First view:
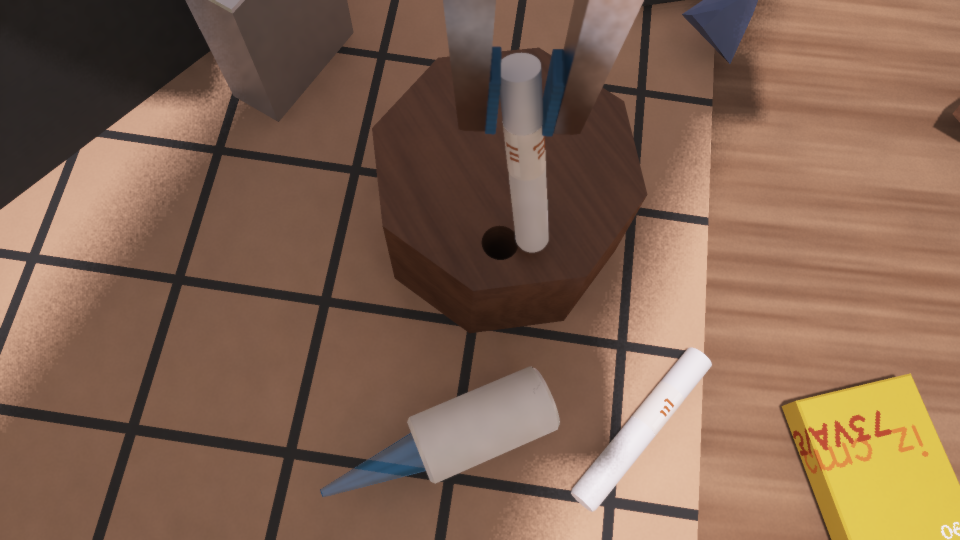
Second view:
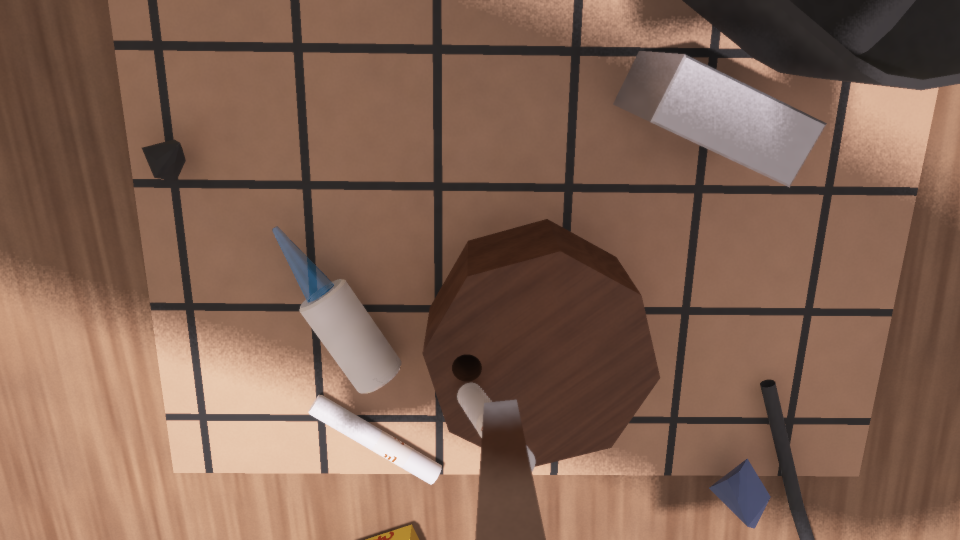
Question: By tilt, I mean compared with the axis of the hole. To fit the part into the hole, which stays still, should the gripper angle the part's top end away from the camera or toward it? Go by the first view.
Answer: Angle the top end 12 degrees toward the camera.
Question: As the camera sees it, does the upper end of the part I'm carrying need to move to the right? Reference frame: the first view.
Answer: Yes
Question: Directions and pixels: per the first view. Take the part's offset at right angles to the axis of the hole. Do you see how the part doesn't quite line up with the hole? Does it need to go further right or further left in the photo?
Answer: It needs to go further left.
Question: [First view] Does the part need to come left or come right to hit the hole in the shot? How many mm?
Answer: Left, 7.8 mm
